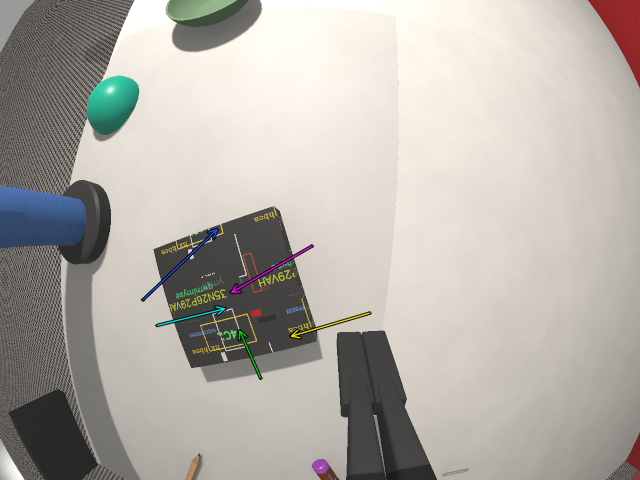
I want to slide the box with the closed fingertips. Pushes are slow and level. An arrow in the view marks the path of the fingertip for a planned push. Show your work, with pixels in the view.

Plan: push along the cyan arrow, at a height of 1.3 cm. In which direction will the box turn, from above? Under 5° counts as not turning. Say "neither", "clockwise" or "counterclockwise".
Center of mass: (231, 292)
Path: (156, 325) to (224, 308)
Looking along the push, its line passes 1.1 cm right of the center of mass.
Pushing on the right turns it counterclockwise.
Answer: counterclockwise
